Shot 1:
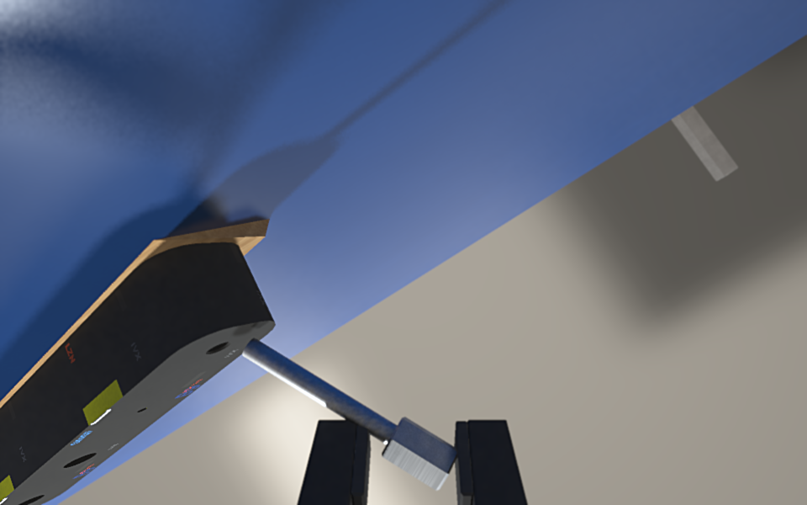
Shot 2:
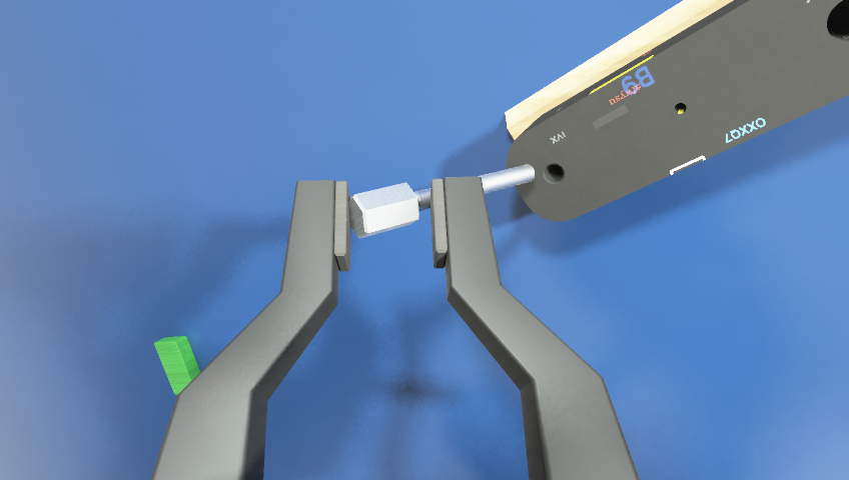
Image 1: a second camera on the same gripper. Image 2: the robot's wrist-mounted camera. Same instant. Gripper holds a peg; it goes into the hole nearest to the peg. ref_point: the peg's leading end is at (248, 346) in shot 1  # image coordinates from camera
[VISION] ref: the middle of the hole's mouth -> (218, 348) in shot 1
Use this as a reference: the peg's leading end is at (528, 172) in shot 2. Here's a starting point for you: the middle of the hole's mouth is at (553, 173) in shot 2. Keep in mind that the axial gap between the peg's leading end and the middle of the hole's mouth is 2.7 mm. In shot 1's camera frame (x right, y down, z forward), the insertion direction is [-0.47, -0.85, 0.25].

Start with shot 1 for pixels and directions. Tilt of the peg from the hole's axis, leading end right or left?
Left
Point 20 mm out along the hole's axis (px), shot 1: (256, 434)
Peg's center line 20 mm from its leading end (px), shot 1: (327, 395)
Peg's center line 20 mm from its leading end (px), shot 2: (466, 188)
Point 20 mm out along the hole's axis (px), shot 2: (532, 203)
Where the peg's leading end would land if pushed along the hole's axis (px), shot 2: (531, 169)
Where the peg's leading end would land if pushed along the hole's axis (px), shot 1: (243, 335)
